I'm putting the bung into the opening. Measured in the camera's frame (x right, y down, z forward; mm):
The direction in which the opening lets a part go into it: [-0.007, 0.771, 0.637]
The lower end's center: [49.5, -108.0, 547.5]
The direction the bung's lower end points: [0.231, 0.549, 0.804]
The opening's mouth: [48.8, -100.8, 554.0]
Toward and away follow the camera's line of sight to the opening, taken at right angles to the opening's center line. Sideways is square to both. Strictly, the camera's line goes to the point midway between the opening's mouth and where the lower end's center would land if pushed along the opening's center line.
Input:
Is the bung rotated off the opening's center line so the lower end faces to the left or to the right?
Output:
right

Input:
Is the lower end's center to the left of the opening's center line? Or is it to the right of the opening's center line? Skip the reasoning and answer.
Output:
right

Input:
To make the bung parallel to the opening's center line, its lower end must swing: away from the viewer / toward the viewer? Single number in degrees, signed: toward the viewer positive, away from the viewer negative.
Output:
17
